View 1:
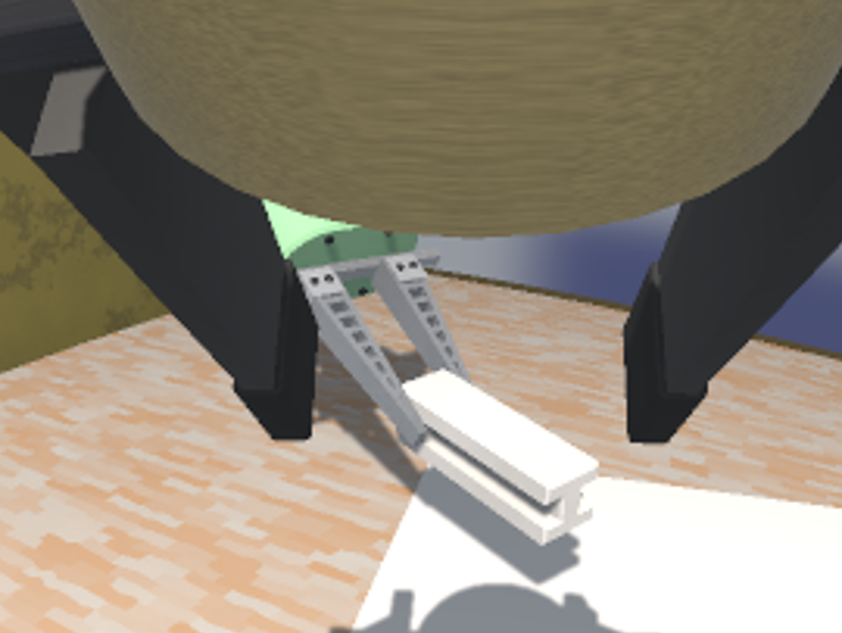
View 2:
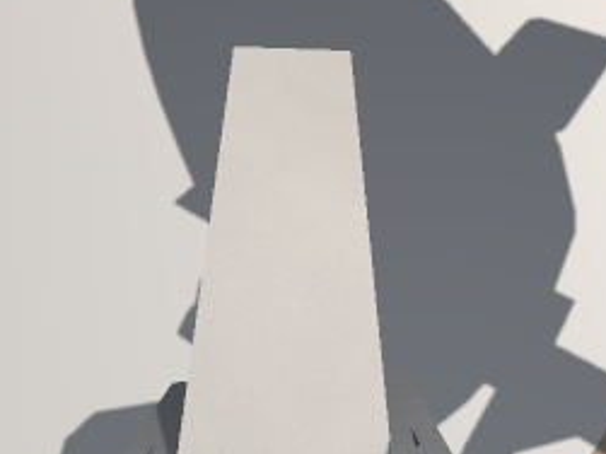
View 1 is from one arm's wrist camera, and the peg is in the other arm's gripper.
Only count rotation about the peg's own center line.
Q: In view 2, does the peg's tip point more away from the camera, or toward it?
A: Away
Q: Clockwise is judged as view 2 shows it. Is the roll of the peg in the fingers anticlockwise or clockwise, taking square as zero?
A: Clockwise
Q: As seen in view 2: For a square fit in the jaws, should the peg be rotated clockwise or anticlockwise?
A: Anticlockwise
